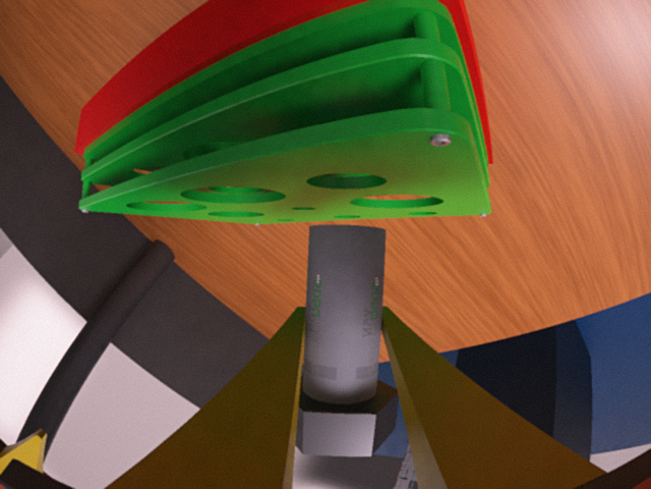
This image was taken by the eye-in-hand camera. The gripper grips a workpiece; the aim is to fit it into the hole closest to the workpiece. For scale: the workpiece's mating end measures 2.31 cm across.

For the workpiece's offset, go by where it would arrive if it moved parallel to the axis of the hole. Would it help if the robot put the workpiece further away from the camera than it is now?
Yes
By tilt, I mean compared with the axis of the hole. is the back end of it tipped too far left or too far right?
left
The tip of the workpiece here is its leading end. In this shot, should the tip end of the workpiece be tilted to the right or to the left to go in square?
It should be tilted to the left.
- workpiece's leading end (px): [347, 228]
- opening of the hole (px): [346, 182]
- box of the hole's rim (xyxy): [306, 172, 386, 189]
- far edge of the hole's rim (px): [346, 189]
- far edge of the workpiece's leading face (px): [347, 232]
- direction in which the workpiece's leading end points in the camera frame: [0.05, -1.00, 0.05]
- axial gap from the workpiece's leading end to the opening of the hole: 14.9 mm
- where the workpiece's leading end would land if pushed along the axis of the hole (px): [347, 180]
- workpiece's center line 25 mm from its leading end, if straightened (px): [347, 311]
